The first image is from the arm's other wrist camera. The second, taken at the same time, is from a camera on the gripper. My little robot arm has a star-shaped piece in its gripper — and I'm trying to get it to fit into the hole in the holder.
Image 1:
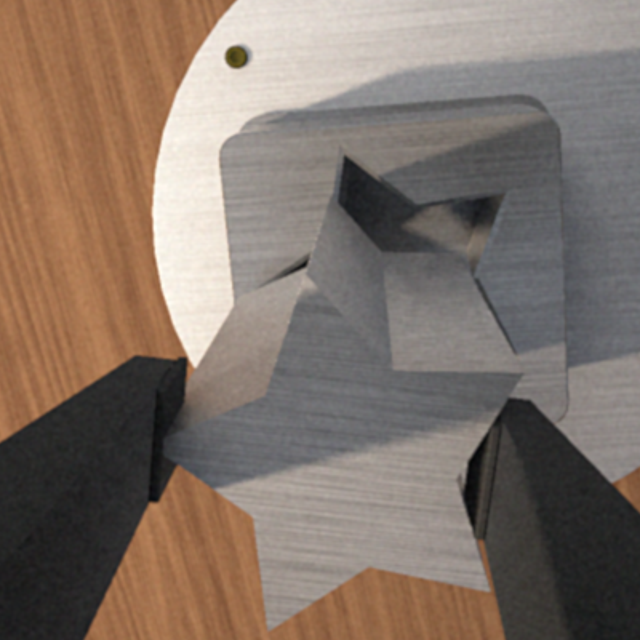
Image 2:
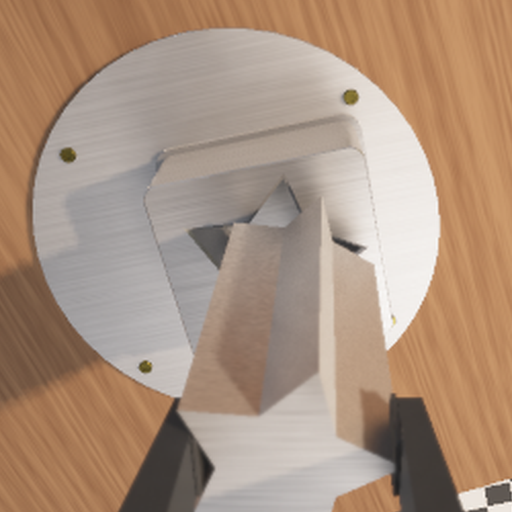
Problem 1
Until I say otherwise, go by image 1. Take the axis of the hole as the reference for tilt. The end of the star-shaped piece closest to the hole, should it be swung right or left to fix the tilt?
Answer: It should be swung right.

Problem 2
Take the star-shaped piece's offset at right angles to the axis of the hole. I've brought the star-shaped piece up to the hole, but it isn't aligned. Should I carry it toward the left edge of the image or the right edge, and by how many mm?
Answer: The right edge, 7.6 mm

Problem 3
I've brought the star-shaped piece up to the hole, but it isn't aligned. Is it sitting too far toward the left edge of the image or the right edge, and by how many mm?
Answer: The left edge, 7.6 mm

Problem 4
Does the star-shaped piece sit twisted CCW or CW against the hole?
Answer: It sits twisted 11° CW.

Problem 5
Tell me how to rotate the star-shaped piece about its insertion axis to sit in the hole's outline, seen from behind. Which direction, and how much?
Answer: Counterclockwise, 11 degrees

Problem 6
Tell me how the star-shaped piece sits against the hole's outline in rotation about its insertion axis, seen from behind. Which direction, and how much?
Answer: Clockwise, 11 degrees

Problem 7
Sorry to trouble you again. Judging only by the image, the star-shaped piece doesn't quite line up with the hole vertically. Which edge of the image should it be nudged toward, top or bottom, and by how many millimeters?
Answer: Top, 3.4 mm

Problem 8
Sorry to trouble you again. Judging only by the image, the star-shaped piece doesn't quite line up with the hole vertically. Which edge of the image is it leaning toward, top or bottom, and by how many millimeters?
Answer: Bottom, 3.4 mm
